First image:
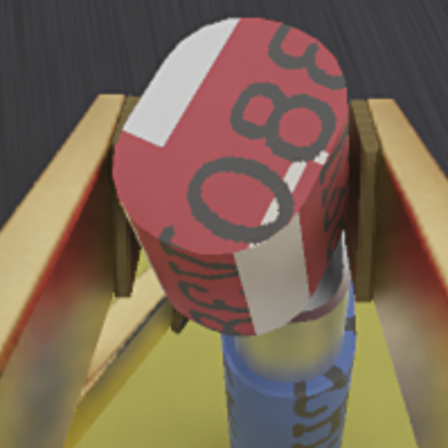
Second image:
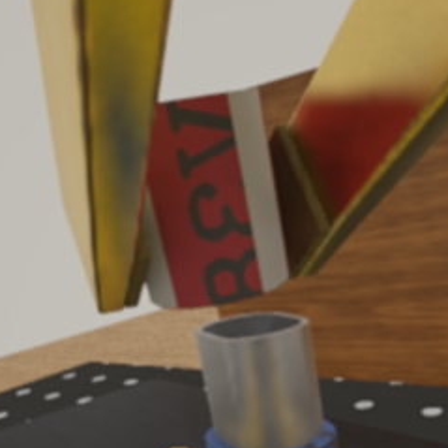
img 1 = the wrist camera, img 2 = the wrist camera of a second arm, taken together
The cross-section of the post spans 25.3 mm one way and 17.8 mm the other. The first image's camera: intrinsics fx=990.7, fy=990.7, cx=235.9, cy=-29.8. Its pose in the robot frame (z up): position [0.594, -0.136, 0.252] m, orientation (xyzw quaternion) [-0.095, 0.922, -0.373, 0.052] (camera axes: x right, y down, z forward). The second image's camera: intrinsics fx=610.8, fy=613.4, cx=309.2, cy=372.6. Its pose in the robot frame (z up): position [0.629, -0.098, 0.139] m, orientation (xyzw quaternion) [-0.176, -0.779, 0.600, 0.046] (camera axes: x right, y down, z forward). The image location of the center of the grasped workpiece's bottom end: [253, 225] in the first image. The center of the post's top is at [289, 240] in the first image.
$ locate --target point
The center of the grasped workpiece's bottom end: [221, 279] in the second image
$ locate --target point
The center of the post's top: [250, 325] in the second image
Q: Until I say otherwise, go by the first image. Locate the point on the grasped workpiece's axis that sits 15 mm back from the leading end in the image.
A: [243, 178]

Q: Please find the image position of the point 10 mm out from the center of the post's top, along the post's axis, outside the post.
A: [290, 205]

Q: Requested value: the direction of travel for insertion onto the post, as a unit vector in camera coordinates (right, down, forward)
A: [0.02, 0.70, 0.72]

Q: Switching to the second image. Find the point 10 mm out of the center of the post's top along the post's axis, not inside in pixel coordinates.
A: [241, 271]

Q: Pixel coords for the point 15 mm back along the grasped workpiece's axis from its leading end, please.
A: [203, 192]

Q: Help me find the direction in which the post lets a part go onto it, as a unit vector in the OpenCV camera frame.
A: [0.14, 0.95, 0.28]

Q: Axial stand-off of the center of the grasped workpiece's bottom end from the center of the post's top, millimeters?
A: 10 mm

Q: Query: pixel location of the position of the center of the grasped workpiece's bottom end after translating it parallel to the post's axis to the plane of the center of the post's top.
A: [231, 333]

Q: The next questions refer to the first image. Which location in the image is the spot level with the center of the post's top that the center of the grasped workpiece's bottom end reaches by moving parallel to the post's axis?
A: [254, 258]

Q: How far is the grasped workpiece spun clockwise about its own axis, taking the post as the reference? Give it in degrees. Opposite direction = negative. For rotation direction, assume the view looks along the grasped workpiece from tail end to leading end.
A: 27

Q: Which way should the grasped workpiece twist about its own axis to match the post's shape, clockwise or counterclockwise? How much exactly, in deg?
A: 27 deg counterclockwise

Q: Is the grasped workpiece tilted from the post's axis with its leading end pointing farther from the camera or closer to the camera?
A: farther

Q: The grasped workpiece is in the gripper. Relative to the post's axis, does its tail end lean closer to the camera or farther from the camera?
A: closer

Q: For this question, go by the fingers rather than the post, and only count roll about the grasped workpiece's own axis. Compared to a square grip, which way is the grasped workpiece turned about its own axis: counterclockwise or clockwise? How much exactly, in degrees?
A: 26 deg clockwise

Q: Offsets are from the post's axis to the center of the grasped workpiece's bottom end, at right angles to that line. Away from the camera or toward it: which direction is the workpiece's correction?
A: Away from the camera.

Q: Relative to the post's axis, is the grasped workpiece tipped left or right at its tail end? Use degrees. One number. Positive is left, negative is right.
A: 4

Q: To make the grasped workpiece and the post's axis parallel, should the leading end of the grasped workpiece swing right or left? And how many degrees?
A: 4 deg left

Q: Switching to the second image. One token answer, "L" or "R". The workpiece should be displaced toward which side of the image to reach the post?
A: R

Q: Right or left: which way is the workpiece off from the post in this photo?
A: It's off to the left.
